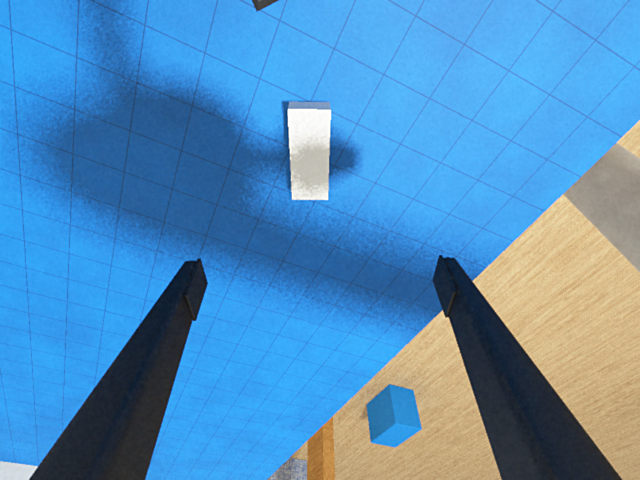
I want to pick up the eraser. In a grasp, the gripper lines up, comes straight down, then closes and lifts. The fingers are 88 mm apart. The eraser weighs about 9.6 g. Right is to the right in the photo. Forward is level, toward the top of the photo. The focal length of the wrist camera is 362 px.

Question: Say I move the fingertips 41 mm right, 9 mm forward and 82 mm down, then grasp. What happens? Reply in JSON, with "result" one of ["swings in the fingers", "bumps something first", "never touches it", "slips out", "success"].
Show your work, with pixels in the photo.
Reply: Open fingertips: (312, 152) and (475, 149)
Their height above the table: 6 mm
Way in: a finger hits the eraser at (311, 144).
Answer: {"result": "bumps something first"}
